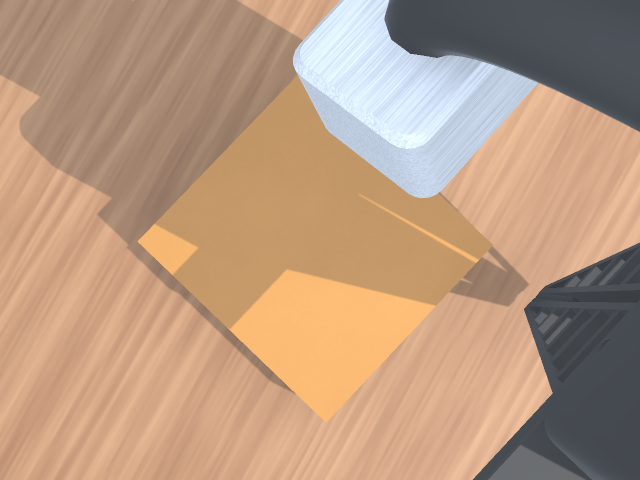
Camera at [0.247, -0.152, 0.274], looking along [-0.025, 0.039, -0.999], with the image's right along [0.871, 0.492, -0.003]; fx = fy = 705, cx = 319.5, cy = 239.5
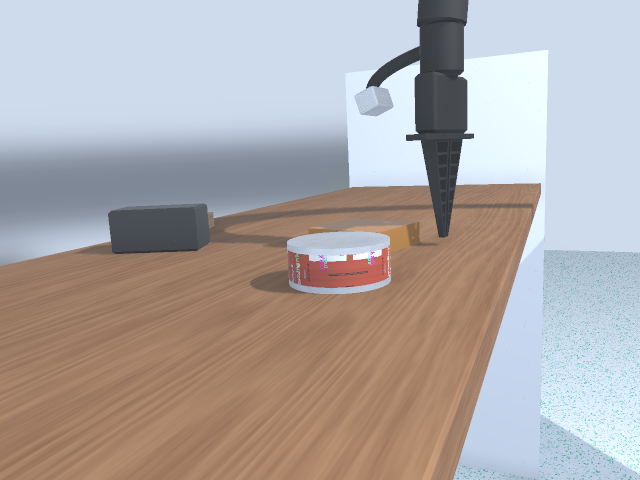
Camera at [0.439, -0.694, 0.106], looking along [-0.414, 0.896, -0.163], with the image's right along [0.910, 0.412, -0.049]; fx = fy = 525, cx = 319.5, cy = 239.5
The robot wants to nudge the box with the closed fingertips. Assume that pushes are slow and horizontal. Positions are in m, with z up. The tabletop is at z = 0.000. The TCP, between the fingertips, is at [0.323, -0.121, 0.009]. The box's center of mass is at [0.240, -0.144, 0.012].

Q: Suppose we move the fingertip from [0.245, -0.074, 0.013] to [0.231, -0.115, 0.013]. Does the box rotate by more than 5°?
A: Yes.
